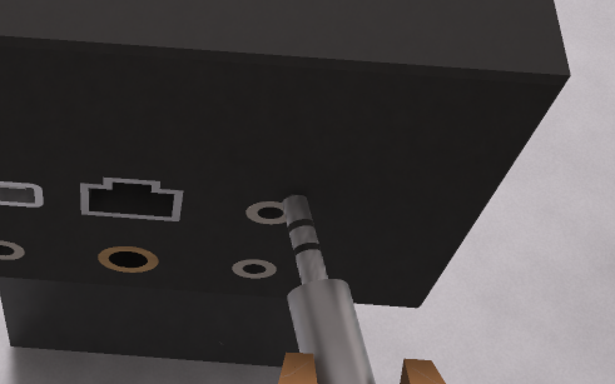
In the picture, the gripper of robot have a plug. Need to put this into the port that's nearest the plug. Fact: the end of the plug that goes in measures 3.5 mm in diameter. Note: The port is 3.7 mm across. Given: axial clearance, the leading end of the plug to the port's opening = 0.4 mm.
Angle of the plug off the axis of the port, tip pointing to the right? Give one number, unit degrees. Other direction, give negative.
-12
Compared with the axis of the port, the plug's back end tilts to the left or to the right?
right
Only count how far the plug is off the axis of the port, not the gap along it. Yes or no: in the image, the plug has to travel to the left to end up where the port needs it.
Yes
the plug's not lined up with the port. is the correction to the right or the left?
to the left
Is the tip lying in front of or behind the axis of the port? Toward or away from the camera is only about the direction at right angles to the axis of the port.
in front
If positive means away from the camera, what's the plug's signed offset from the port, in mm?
-5.2 mm
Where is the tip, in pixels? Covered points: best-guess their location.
x=293, y=198
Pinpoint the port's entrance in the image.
x=270, y=212
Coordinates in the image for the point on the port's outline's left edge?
x=257, y=212
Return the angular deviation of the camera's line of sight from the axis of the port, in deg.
63°
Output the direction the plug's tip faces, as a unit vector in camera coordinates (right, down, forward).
[-0.13, -0.79, 0.59]
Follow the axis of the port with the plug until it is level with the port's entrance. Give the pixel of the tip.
x=293, y=195
